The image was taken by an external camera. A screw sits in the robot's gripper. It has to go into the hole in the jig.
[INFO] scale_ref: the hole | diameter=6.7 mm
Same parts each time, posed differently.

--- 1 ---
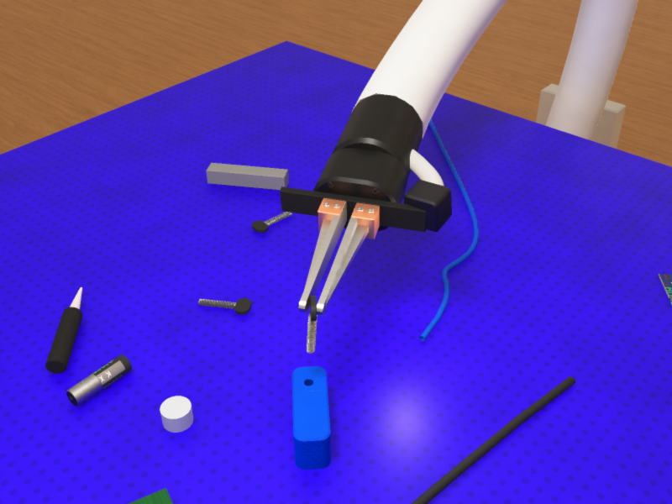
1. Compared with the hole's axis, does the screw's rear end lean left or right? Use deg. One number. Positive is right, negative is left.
4

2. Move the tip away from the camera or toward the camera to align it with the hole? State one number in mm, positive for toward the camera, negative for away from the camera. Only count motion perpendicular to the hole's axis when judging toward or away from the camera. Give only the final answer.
0.6

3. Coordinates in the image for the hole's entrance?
(308, 381)

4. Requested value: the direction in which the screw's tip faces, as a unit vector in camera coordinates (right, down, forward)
[-0.07, 0.80, 0.60]

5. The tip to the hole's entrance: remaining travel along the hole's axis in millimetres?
29.6 mm

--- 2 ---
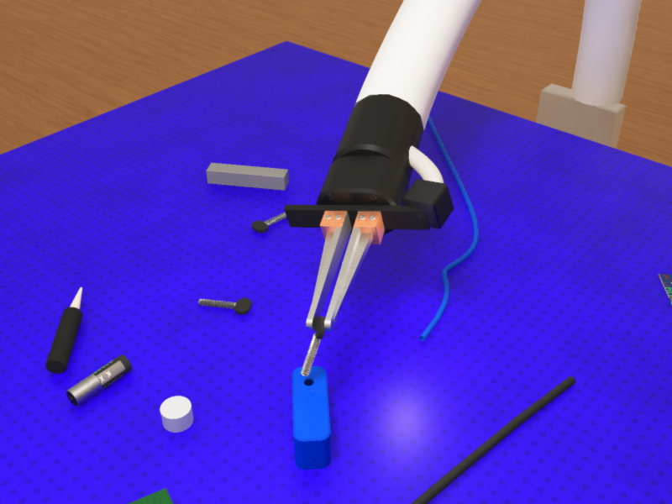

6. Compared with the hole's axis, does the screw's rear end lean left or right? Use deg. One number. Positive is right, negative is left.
18

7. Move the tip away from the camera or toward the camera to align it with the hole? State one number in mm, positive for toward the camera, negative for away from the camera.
-2.4

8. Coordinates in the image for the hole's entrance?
(308, 381)

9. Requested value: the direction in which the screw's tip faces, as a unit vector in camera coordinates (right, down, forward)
[-0.30, 0.88, 0.37]

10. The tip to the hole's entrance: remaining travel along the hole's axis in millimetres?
10.2 mm
